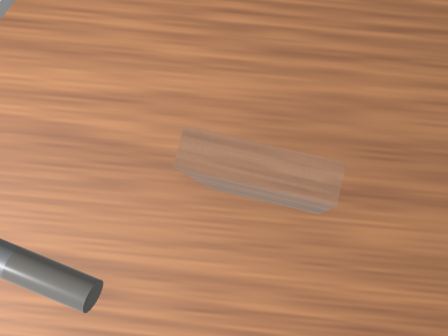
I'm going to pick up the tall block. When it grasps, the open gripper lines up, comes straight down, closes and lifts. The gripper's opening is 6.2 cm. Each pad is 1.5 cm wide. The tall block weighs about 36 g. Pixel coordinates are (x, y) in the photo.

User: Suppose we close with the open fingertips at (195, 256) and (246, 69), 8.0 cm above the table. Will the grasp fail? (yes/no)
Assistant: yes
